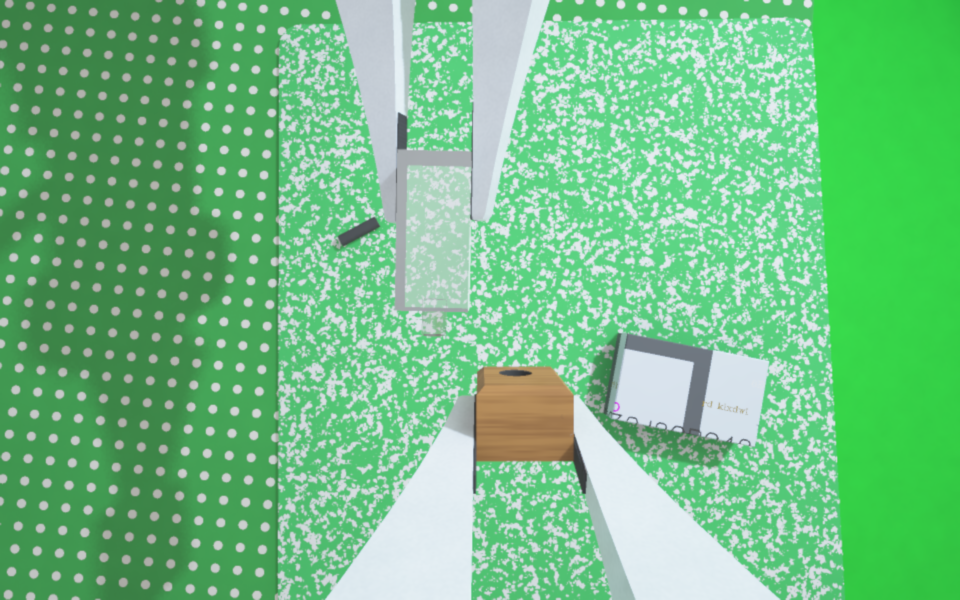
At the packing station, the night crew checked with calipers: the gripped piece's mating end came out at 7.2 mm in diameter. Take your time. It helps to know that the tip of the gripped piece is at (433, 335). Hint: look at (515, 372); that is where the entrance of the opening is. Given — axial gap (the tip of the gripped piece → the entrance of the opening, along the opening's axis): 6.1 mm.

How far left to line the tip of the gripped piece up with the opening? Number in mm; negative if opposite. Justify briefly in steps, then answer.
Tip at (433, 335), opening at (515, 372)
Gap along the axis ≈ 6.1 mm
Pushed straight in, it lands at (433, 355)
Its miss has a component of 80.9 px left
Scale that way ≈ 3.72 px/mm
Offset = 80.9 / 3.72 = 21.7 mm
=> -21.7
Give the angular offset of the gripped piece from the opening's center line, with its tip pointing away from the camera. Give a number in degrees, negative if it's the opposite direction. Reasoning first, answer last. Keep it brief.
If it were straight, the gripped piece would be seen about 83° from end-on
It's seen about 84° from end-on
Its rear end leans 84 - 83 = 1° away from the camera, so its tip points towards the camera
=> -1
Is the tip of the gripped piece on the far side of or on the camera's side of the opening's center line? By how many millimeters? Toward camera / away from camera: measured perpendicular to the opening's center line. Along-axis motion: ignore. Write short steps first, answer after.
Tip at (433, 335), opening at (515, 372)
Gap along the axis ≈ 6.1 mm
Pushed straight in, it lands at (433, 355)
Its miss has a component of 17.2 px away from the camera
Scale that way ≈ 0.67 px/mm
Offset = 17.2 / 0.67 = 25.7 mm
=> 25.7 mm to the far side
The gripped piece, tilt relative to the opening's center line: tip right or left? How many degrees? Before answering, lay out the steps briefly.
Tip at (433, 335)
50 mm back along its center line: (437, 162)
If it were straight, that would be at (432, 162)
The difference has a component of 4.2 px right
At about 3.47 px/mm, that's 4.2 / 3.47 = 1.2 mm
Its rear end leans asin(1.2 / 50) = 1° that way, so its tip points left
=> 1° left
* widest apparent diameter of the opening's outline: 32 px
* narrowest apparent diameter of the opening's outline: 6 px
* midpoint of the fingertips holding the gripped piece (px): (436, 221)
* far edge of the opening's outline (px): (514, 369)
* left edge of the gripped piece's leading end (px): (421, 334)
